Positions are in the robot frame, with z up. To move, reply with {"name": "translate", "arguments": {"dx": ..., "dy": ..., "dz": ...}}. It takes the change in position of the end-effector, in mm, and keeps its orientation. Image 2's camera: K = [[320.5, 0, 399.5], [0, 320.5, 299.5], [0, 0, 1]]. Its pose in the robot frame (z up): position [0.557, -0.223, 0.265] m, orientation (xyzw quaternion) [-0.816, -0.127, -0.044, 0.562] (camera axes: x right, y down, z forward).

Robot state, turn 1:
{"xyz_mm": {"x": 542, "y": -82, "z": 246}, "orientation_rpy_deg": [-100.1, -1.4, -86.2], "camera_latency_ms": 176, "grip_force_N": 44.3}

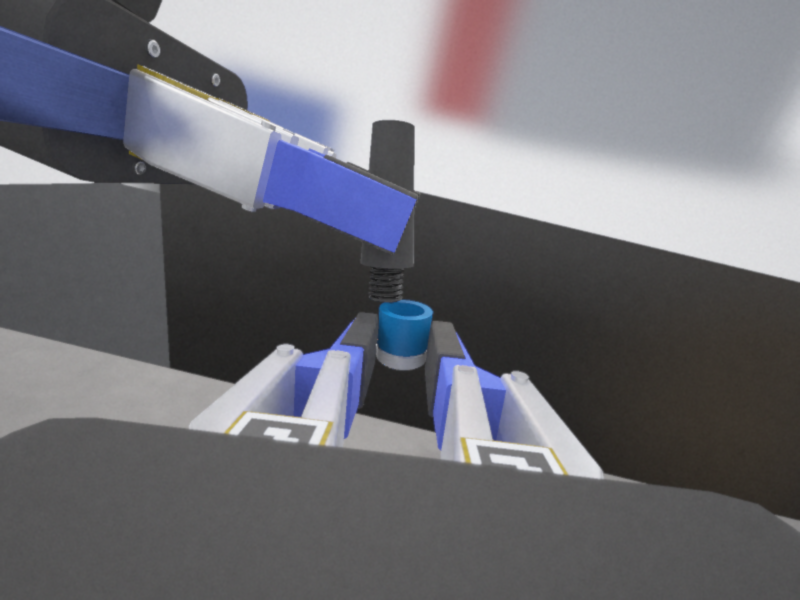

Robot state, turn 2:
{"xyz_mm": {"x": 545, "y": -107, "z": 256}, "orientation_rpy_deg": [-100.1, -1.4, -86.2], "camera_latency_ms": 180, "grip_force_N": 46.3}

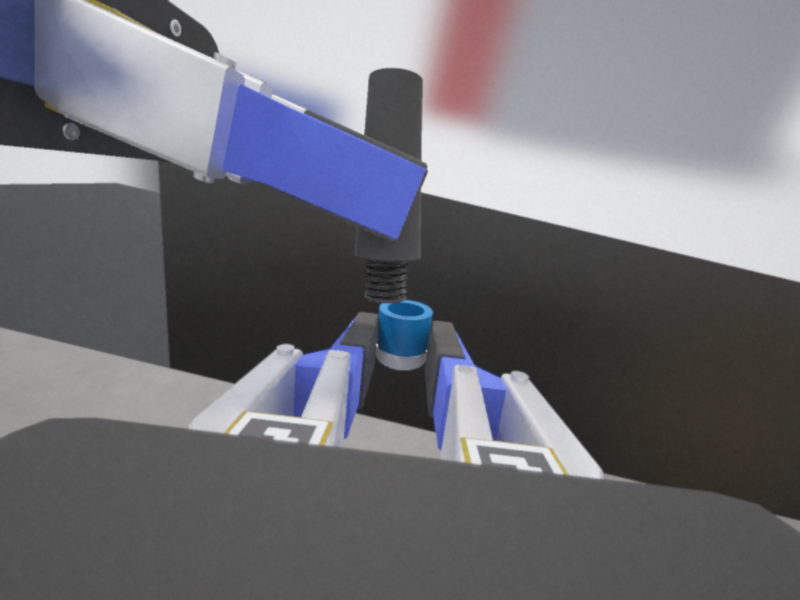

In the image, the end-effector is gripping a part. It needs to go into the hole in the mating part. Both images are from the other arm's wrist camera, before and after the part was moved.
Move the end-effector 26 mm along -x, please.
{"name": "translate", "arguments": {"dx": -26, "dy": 0, "dz": 0}}

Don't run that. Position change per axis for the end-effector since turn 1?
{"x": 3, "y": -25, "z": 10}
